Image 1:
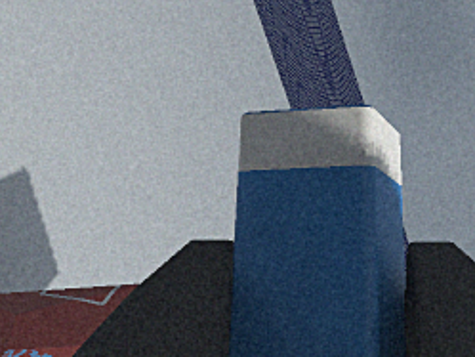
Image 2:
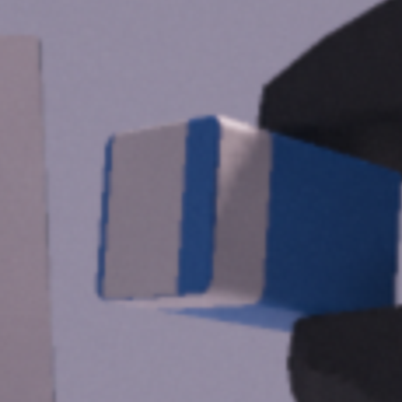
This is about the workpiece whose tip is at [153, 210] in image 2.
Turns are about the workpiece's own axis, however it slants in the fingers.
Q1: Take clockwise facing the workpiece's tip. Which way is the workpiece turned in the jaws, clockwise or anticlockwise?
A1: clockwise
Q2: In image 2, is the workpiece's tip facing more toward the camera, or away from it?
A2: toward
